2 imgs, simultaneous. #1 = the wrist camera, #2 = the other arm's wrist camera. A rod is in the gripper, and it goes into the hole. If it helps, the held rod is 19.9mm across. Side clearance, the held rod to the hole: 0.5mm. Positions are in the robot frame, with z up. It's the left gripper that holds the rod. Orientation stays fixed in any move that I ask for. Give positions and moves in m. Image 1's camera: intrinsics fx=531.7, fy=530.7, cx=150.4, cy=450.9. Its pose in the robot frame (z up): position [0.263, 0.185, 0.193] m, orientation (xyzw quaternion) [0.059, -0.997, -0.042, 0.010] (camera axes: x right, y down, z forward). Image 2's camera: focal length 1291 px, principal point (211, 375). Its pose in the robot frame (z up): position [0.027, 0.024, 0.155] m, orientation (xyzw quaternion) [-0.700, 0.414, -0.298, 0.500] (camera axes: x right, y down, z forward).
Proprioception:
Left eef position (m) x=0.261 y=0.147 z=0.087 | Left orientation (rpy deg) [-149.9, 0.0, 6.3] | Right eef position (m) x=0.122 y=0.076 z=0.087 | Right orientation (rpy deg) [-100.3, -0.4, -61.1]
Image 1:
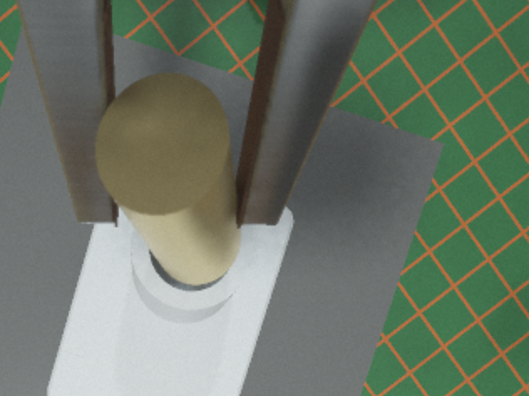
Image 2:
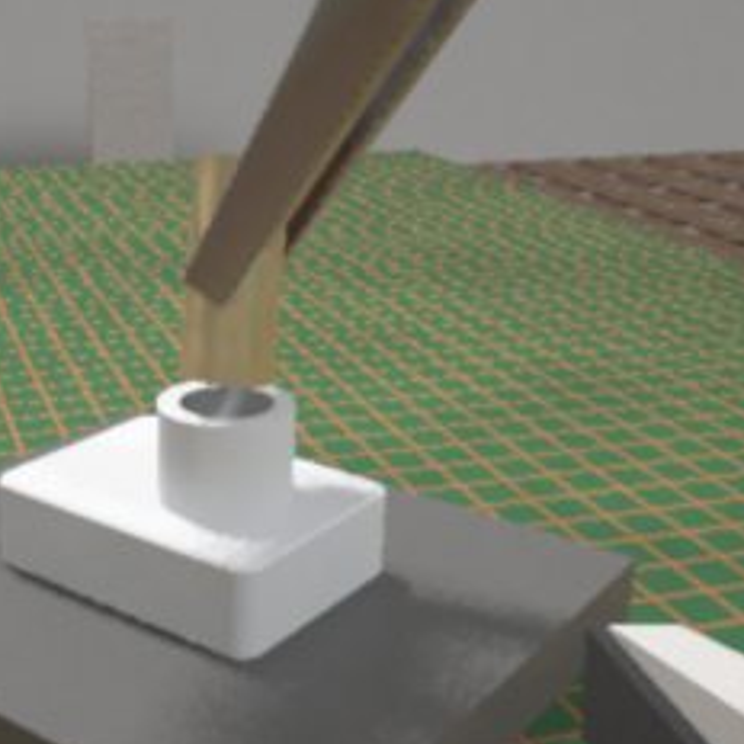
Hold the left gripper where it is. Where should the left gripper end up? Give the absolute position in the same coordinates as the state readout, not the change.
x=0.261 y=0.147 z=0.087
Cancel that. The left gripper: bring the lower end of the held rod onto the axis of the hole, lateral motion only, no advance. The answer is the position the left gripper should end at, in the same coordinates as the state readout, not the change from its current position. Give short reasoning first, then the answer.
Now at x=0.261 y=0.147 z=0.087
Move by x=0.001 y=0.000 z=0.000
x: 0.261 + 0.001 = 0.262
y: 0.147 + 0.000 = 0.147
z: 0.087 + 0.000 = 0.087
Final answer: x=0.262 y=0.147 z=0.087
